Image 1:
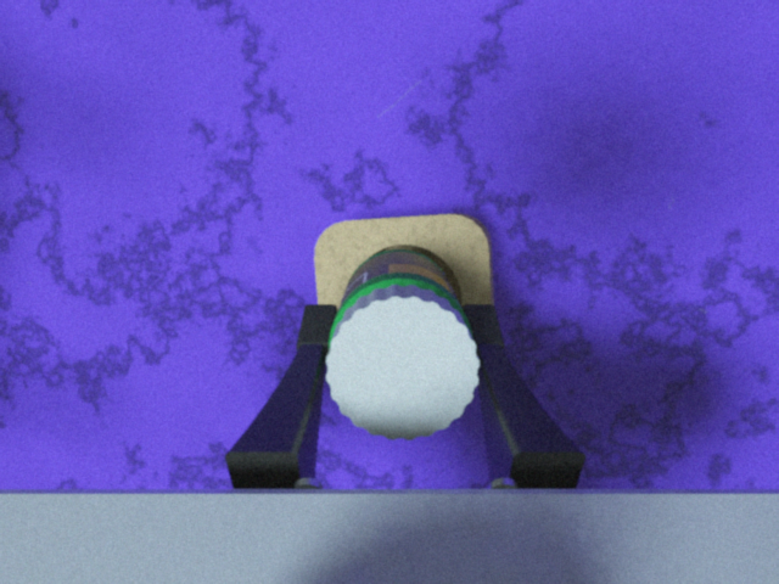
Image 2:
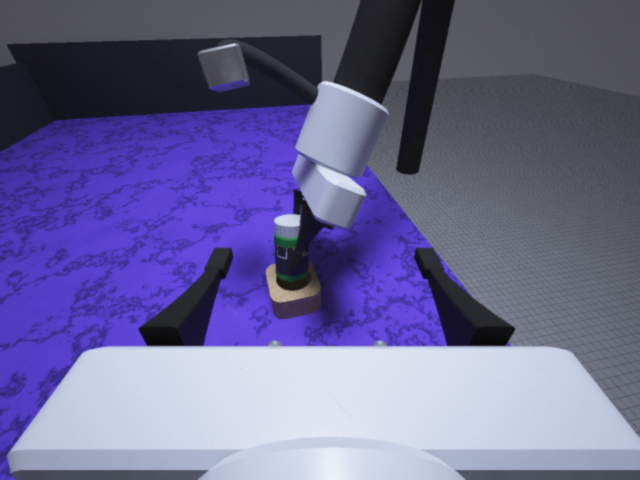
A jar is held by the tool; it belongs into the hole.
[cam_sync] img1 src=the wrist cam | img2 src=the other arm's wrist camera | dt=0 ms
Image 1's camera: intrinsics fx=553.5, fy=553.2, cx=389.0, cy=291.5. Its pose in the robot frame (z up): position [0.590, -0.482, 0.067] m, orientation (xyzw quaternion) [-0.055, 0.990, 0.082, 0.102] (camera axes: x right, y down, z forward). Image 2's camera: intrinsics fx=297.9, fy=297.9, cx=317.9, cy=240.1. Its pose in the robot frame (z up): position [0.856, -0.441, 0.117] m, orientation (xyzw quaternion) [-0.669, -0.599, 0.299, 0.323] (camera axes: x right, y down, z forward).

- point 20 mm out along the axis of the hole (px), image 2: (292, 264)
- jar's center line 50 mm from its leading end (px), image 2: (291, 230)
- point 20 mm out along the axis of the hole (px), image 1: (392, 312)
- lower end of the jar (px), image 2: (292, 273)
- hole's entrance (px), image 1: (404, 301)
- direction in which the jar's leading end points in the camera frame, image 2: [-0.02, 0.91, 0.42]
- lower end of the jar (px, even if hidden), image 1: (398, 301)
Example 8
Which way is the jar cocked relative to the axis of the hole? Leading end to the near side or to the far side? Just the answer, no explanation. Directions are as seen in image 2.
near side
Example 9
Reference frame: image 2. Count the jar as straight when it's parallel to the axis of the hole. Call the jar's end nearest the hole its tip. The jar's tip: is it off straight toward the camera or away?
Toward, by 12°.
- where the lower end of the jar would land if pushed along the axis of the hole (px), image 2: (292, 278)
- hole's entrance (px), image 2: (293, 277)
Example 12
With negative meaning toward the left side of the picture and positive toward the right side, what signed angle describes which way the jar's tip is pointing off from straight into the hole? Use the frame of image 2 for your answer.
-3°
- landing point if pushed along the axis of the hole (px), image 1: (402, 297)
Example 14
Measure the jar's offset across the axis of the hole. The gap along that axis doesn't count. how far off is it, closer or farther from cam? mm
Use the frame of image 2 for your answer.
closer, 0.9 mm
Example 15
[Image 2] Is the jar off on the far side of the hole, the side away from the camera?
No
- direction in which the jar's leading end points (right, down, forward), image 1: [0.00, -0.23, 0.97]
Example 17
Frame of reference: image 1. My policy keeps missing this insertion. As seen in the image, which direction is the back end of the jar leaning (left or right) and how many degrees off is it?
Right, 12 degrees
